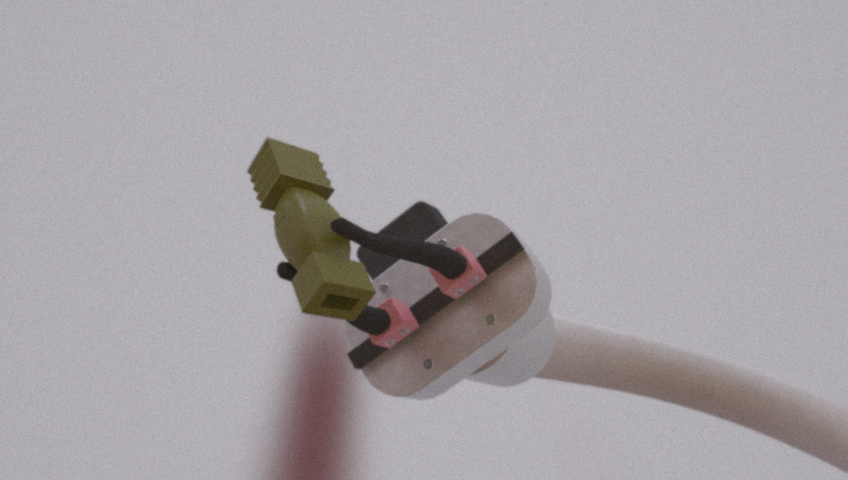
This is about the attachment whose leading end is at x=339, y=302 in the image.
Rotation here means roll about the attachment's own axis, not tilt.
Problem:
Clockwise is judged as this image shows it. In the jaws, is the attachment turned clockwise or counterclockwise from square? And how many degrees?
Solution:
20.7 deg counterclockwise
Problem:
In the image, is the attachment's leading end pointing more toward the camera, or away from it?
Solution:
toward
